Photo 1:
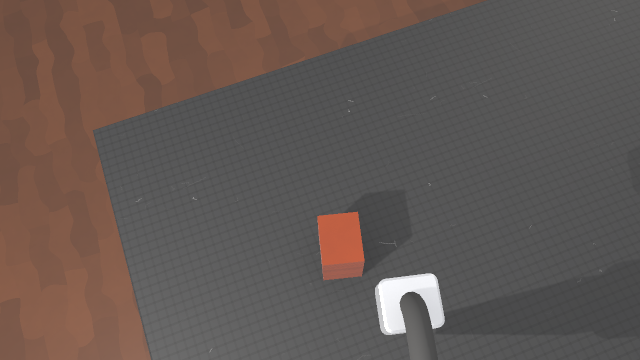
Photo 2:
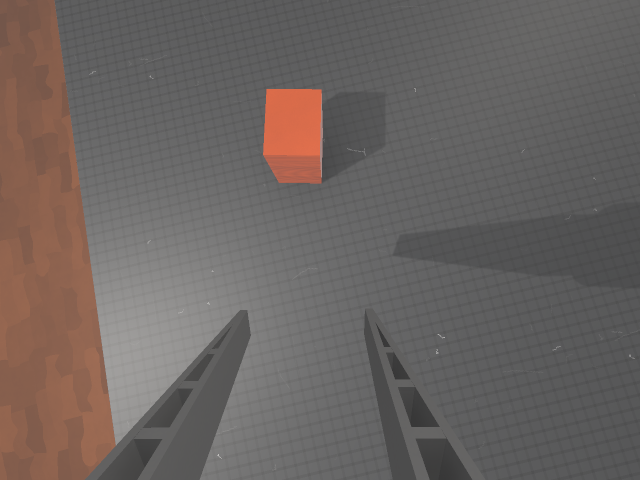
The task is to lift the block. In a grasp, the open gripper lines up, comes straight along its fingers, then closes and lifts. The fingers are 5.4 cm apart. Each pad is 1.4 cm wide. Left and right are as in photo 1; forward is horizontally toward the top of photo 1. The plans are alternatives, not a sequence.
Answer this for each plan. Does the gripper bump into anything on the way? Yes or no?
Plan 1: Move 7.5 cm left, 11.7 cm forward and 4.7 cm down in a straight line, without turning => Yes
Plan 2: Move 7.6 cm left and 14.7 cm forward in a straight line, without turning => No
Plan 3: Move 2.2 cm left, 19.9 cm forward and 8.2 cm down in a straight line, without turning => Yes
